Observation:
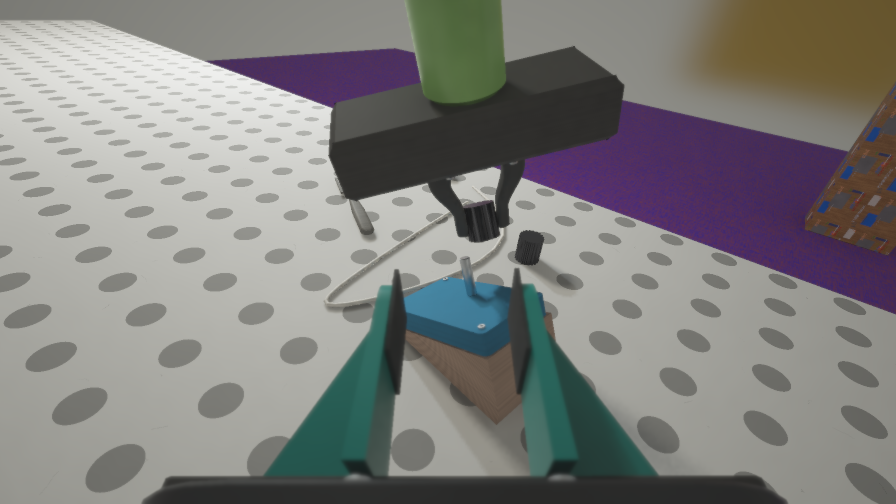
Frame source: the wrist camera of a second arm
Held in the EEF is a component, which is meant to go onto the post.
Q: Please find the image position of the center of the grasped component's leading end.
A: [484, 237]

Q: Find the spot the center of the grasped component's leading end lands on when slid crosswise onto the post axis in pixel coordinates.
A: [462, 250]

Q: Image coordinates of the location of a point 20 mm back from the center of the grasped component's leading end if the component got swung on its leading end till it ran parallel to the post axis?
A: [479, 208]

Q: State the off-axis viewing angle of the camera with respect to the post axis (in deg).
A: 74°

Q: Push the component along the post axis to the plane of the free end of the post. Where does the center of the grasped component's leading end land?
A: [486, 244]

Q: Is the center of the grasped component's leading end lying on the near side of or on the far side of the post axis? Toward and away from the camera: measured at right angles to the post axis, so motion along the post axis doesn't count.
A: Far side

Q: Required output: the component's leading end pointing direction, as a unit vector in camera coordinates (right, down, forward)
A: [0.22, 0.95, 0.23]

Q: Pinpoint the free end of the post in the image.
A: [464, 257]

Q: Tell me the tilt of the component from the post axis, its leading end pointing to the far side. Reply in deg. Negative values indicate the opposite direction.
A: -2

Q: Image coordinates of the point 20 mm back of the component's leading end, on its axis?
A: [478, 208]

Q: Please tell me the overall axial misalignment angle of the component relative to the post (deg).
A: 2°
